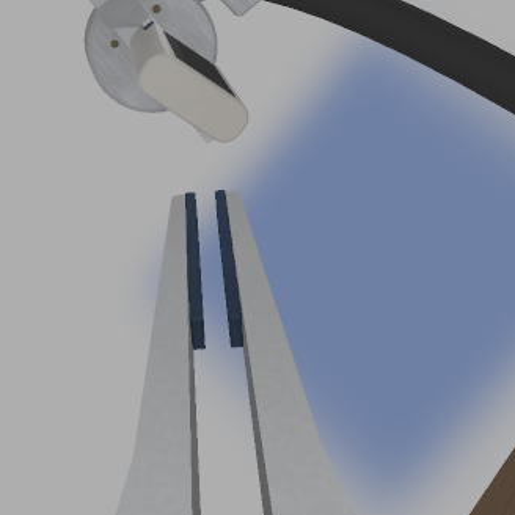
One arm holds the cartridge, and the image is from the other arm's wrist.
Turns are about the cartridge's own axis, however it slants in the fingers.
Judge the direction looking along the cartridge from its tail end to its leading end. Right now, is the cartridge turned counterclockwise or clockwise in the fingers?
Clockwise
